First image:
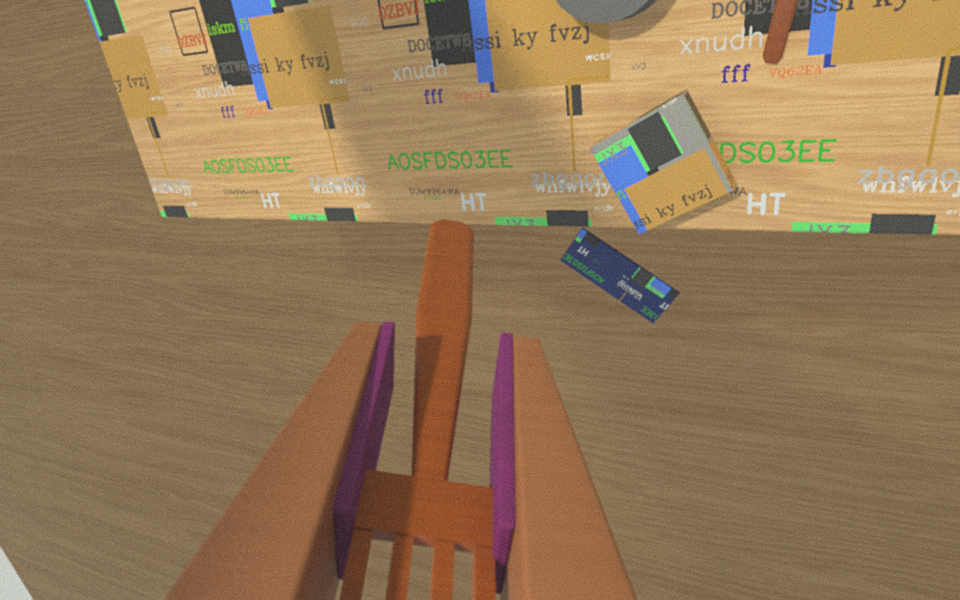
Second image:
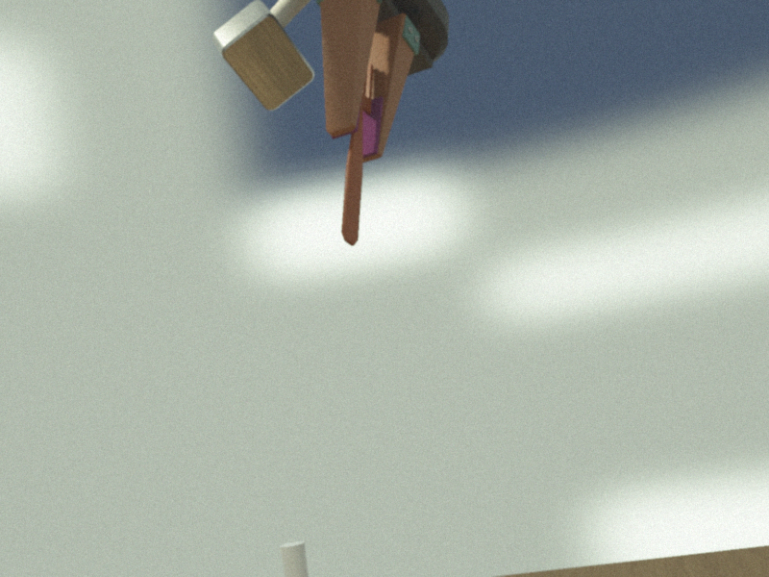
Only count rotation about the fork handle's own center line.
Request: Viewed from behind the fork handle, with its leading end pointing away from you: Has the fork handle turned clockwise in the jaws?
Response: Yes
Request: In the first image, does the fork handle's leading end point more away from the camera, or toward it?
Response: Away
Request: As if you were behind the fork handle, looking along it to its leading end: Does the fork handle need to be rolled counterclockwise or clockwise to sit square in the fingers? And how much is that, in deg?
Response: Counterclockwise, 6 deg
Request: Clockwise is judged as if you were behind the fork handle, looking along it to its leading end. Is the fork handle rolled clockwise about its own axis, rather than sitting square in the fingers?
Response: Yes
